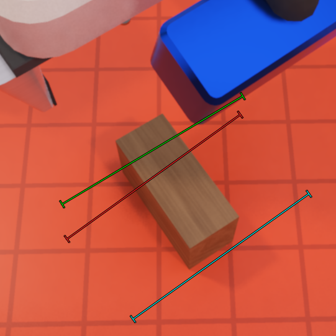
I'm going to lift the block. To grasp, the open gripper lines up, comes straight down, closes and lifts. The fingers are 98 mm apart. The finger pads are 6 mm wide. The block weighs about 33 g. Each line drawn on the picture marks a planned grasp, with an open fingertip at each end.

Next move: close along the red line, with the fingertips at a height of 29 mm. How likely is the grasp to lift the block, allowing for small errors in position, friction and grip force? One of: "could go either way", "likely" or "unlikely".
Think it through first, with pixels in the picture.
Open fingertips: (66, 239) and (240, 114)
Way in: clear.
The fingers overlap it by 7 mm from their tips.
Width at the pads: 24 mm
Once gripped, the pads press on it head-on.
Weight: about 33 g
Center of mass: (176, 192), 9 mm horizontally from the middle of where it's gripped
The pads can hold that.
Answer: likely
